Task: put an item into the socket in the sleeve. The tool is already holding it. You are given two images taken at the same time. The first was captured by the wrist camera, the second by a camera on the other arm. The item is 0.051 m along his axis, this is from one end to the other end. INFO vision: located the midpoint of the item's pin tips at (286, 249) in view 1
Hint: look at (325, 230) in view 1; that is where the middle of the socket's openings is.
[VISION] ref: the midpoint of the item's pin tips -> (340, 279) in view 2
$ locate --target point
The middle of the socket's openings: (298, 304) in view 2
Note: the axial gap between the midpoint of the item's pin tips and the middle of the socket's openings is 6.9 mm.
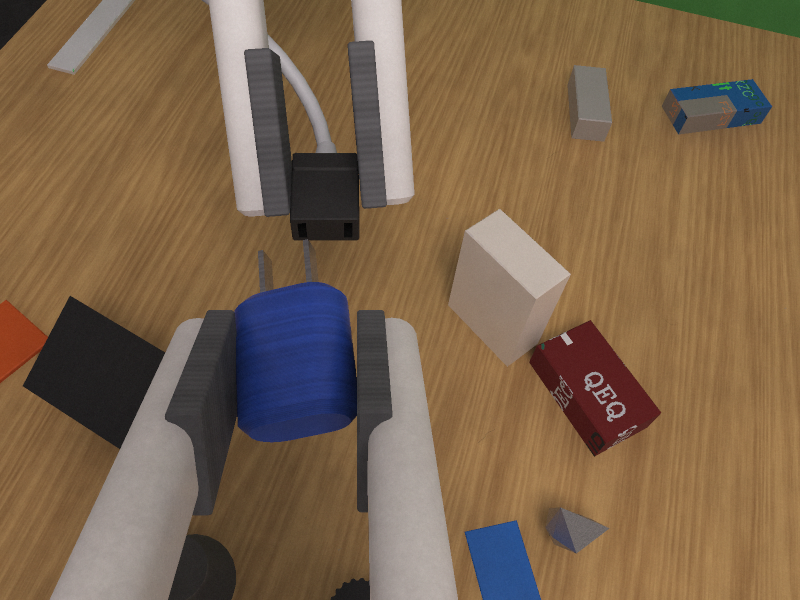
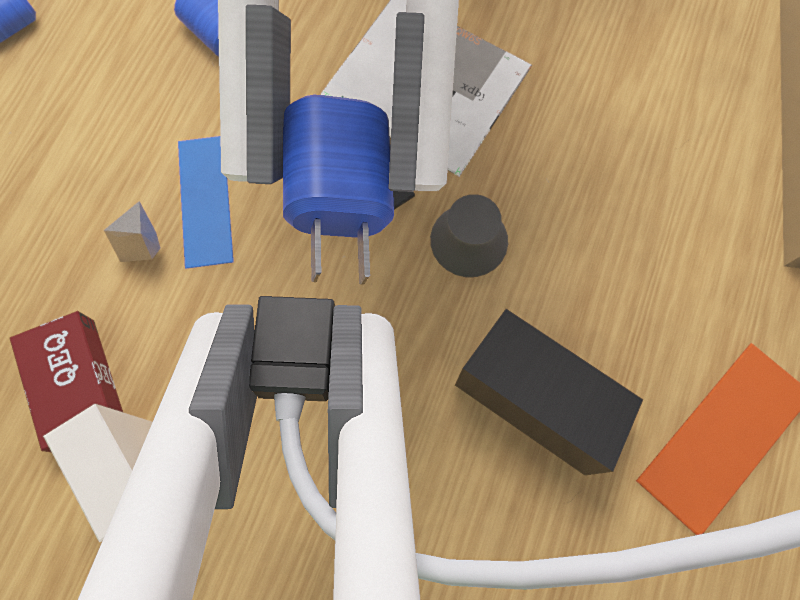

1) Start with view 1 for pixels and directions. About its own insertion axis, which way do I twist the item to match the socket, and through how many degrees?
Clockwise, through 16 degrees.
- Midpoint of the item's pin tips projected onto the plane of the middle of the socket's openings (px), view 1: (287, 228)
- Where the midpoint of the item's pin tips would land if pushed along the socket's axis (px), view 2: (338, 304)

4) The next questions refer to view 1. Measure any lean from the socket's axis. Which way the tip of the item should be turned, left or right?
It should be turned to the right.

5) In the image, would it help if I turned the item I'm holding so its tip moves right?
Yes
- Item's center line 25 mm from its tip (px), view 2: (338, 193)
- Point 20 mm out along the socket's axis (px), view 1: (324, 293)

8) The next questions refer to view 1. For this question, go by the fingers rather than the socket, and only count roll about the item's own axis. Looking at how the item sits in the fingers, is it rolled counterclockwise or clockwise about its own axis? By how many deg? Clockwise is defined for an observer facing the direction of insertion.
16° counterclockwise
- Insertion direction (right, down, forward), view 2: [-0.04, 0.94, -0.33]
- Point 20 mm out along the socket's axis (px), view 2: (305, 233)
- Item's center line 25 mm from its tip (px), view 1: (293, 332)
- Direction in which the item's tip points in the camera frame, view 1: [-0.14, -0.88, 0.46]
